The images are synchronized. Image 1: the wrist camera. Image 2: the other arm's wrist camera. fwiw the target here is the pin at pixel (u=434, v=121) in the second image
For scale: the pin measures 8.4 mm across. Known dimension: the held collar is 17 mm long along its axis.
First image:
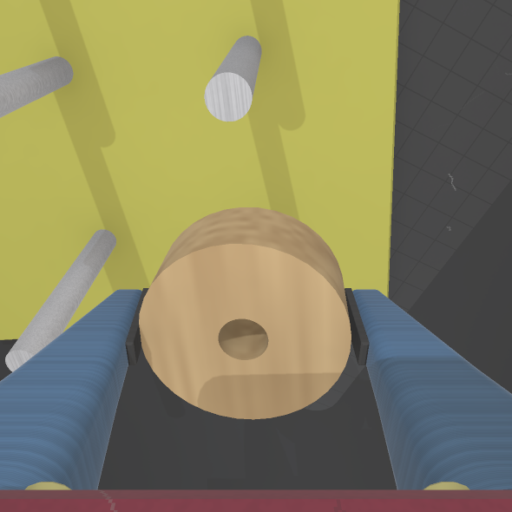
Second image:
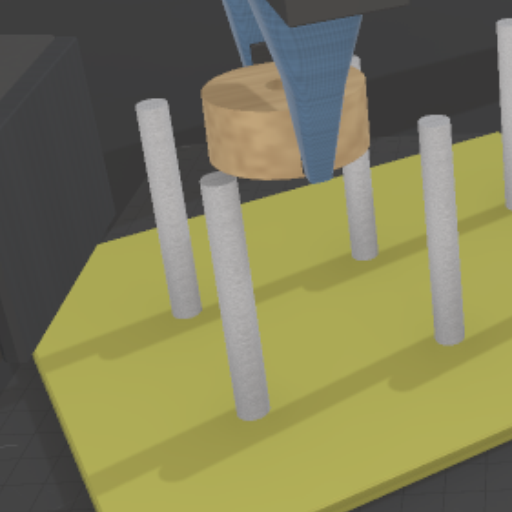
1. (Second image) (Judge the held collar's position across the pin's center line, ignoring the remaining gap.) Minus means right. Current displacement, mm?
35.7 mm
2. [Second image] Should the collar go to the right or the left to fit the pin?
It should go to the right.
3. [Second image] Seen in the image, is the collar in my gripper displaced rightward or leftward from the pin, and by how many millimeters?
Leftward, 35.7 mm
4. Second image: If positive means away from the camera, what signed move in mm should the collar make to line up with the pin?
+14.8 mm
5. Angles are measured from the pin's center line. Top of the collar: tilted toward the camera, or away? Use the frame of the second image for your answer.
Away
